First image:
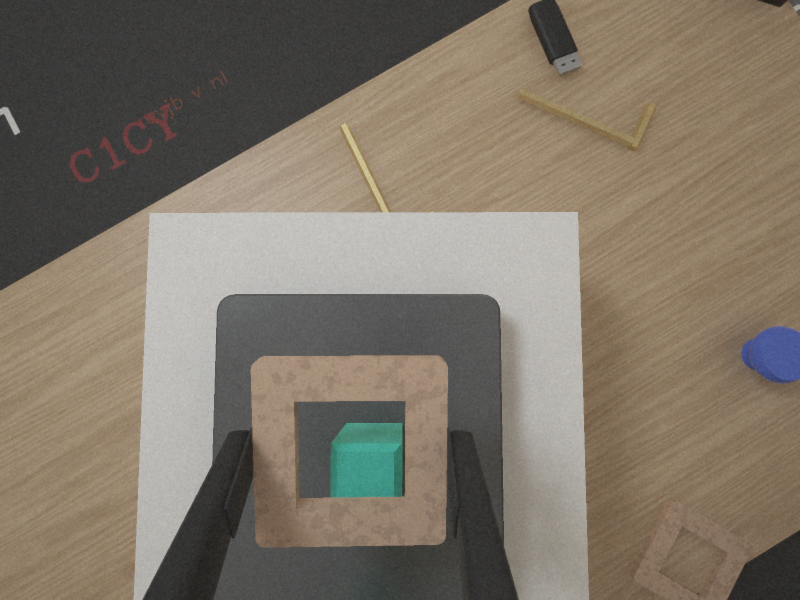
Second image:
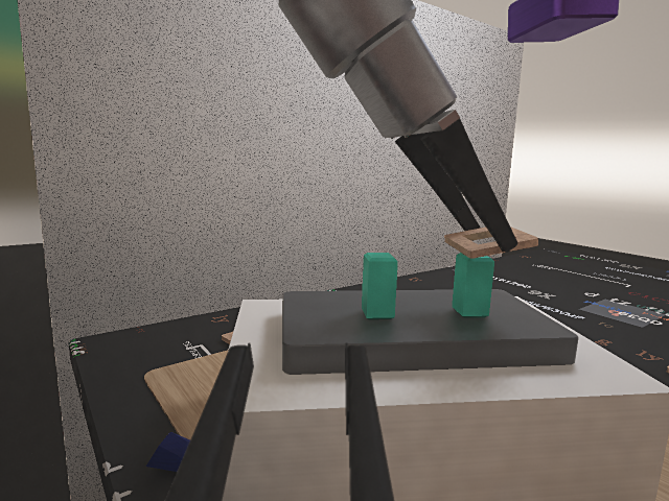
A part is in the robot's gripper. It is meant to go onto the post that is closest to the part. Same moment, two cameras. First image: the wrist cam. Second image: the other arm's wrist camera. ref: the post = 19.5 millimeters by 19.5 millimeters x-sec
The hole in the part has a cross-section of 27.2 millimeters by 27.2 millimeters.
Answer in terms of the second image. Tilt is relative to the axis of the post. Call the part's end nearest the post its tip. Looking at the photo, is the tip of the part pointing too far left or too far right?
It's pointing too far right.

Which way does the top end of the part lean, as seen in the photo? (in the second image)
Left

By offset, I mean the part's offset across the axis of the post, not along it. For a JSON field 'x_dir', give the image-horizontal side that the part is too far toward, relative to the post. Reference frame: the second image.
right

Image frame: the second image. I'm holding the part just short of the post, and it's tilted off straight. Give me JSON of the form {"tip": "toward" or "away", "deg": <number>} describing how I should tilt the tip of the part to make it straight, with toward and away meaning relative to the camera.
{"tip": "toward", "deg": 7}

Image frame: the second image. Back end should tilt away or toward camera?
away

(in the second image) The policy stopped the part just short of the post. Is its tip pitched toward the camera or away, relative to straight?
Its tip is pitched away from the camera.

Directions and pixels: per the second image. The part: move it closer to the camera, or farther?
Closer
